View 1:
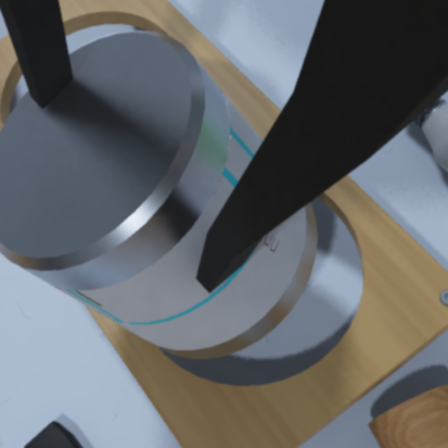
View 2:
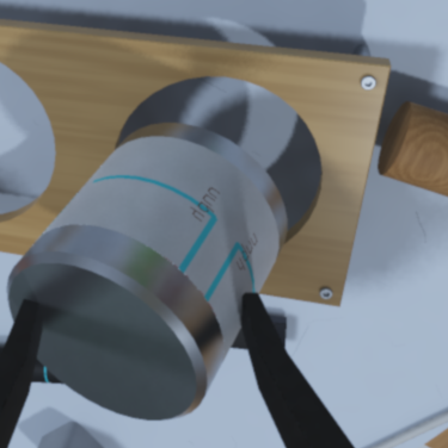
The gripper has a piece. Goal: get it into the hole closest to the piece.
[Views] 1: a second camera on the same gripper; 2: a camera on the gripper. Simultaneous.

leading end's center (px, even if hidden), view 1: (217, 257)
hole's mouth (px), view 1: (243, 269)
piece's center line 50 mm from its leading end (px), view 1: (116, 170)
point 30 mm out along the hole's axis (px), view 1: (230, 229)
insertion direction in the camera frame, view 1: [0.23, 0.41, 0.88]
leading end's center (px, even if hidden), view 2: (197, 199)
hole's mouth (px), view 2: (214, 174)
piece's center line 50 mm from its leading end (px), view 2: (123, 307)
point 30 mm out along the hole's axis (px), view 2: (203, 220)
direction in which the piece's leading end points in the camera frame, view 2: [0.49, -0.56, 0.67]
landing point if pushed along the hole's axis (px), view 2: (200, 185)
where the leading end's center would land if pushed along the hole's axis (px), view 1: (222, 269)
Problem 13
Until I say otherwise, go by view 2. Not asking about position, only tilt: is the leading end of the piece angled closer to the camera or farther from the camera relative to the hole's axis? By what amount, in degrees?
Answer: closer, 15 degrees
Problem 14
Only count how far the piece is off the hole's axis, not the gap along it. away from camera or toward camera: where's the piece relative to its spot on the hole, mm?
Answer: away from camera, 5.1 mm
